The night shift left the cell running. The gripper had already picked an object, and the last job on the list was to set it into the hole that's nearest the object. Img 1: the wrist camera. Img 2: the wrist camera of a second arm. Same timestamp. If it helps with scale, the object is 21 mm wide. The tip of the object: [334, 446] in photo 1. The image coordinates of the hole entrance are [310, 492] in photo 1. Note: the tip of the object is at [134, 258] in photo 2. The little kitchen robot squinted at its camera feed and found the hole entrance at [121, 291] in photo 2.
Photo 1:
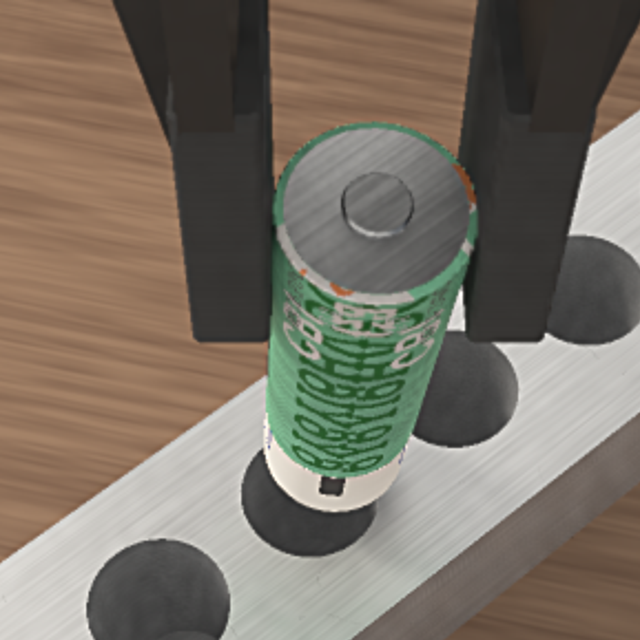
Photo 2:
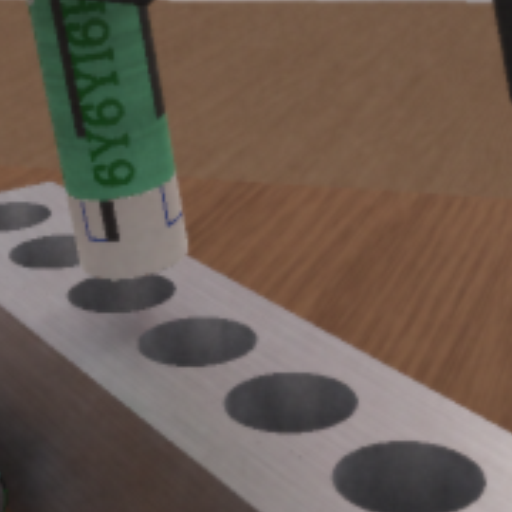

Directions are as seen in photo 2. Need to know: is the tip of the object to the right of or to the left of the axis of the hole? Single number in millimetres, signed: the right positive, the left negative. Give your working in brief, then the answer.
Tip at [134, 258], hole at [121, 291]
Gap along the axis ≈ 8.5 mm
Pushed straight in, it lands at [137, 298]
Its miss has a component of 15.8 px to the right
Scale that way ≈ 5.1 px/mm
Offset = 15.8 / 5.1 = 3.1 mm
=> 3.1
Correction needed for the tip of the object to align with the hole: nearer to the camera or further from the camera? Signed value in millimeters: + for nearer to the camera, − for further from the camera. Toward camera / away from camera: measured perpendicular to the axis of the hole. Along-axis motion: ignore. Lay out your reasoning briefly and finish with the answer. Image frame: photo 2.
Photo 2: tip at [134, 258], hole at [121, 291]
Photo 1: tip at [334, 446], hole at [310, 492]
Let g be the gap along the axis, d the offset away from photo 2's camera, and s the offset to the right in photo 2
s ≈ 3.1 mm
In photo 2 it looks 6.3 mm out along the axis: 0.93 g + 0.37 d = 6.3
In photo 1 it looks 3.6 mm across the axis (right is positive): -0.97 d - 0.22 s = 3.6
Solving: g = 8.5 mm, d = -4.4 mm
=> -4.4
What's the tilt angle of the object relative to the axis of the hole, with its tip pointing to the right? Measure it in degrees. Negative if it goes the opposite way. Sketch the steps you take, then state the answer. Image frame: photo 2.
Tip at [134, 258]
30 mm back along its center line: [107, 108]
If it were straight, that would be at [123, 105]
The difference has a component of 16.7 px to the left
At about 5.44 px/mm, that's 16.7 / 5.44 = 3.1 mm
Its top leans asin(3.1 / 30) = 6° that way, so its tip points to the right
=> 6
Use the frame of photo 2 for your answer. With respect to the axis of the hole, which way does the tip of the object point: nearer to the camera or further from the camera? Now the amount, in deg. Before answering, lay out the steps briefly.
If it were straight, the object would be seen about 70° from end-on
It's seen about 68° from end-on
Its top leans 70 - 68 = 2° nearer to the camera, so its tip points further from the camera
=> 2° further
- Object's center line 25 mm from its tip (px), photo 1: [345, 381]
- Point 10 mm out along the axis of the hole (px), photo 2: [117, 244]
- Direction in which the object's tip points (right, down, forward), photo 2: [0.16, 0.91, 0.38]
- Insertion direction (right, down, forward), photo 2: [0.06, 0.93, 0.35]
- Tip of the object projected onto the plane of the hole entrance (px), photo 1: [333, 469]
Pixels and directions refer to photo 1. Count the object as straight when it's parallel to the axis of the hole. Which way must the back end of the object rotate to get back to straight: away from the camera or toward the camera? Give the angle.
Away from the camera, 5°
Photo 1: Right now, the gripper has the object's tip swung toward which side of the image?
Left
